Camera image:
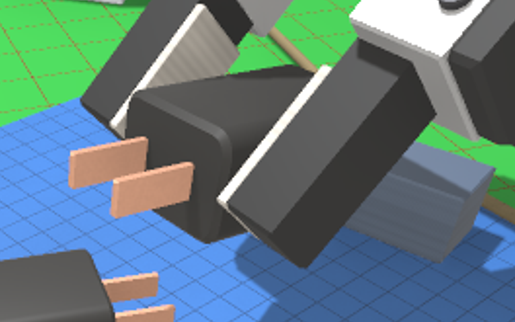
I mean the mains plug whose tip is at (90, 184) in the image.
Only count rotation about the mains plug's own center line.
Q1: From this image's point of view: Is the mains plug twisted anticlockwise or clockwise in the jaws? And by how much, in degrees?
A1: anticlockwise, 4.4°

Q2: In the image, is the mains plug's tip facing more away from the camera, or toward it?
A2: toward

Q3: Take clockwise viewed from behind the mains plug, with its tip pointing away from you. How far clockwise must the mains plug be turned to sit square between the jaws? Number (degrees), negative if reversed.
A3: -4.4
